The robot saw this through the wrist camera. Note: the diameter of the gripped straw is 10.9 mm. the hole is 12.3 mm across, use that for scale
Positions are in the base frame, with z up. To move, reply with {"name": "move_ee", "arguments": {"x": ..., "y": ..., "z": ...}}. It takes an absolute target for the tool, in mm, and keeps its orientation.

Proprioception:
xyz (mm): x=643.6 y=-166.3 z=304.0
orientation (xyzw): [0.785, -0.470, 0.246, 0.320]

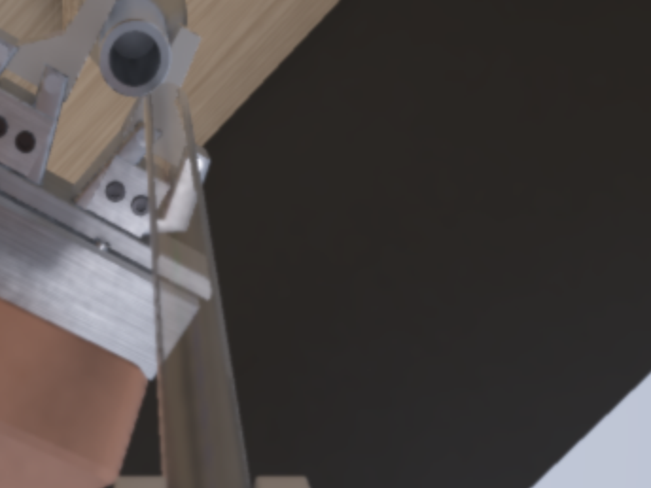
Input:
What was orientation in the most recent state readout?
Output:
[0.785, -0.470, 0.246, 0.320]

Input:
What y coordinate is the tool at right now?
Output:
-166.3 mm

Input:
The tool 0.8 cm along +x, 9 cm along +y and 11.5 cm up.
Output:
{"name": "move_ee", "arguments": {"x": 651.6, "y": -76.3, "z": 419.0}}
